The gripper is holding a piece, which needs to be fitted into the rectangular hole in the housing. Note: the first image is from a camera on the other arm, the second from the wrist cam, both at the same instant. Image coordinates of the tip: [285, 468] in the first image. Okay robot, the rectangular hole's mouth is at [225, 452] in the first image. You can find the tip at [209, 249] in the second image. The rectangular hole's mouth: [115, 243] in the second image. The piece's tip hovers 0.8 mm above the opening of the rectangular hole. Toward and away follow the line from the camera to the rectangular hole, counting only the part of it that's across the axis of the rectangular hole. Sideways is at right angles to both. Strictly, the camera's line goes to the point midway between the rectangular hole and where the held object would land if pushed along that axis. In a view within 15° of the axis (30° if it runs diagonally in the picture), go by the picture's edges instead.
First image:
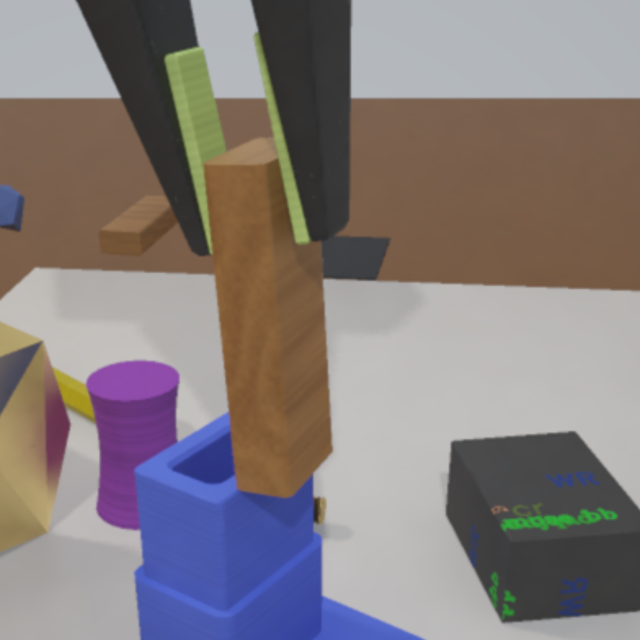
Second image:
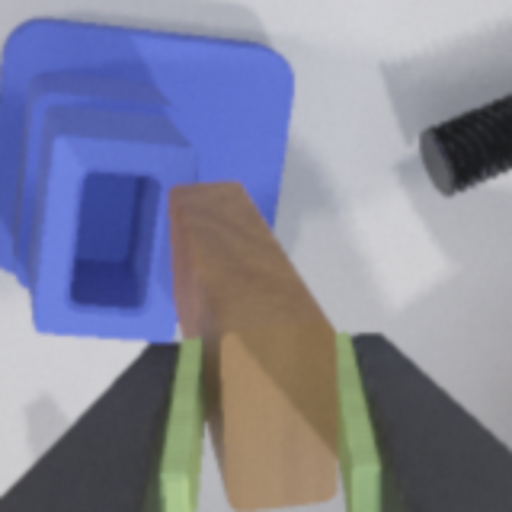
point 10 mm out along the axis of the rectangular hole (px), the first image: [224, 407]
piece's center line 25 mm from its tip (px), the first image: [276, 346]
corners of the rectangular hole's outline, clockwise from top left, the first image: [167, 465], [235, 423], [281, 439], [215, 483]
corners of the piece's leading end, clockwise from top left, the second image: [166, 185], [244, 179], [249, 309], [174, 316]
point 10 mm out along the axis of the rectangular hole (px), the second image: [124, 264]
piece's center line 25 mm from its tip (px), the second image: [232, 304]
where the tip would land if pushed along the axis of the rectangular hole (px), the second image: [208, 247]
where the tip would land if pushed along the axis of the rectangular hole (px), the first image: [285, 471]
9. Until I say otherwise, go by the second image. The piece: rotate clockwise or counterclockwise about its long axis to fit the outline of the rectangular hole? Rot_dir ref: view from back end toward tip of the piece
clockwise
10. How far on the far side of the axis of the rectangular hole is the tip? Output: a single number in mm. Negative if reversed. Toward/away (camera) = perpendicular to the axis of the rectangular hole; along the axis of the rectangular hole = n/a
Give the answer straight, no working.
7
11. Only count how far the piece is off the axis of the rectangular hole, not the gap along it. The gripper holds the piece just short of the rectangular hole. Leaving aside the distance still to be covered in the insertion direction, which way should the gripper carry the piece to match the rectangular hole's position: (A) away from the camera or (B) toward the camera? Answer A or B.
B
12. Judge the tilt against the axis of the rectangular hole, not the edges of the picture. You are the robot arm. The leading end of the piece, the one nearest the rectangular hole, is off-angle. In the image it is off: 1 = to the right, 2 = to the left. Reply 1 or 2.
1
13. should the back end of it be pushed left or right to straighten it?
right
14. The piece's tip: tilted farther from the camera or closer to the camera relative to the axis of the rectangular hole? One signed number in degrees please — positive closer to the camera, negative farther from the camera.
-3
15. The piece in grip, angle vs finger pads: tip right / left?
left
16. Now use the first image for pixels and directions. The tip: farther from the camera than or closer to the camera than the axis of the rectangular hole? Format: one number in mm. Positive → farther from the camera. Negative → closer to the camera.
-8
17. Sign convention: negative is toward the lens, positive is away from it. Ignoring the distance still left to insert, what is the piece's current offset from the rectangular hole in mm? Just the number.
-8
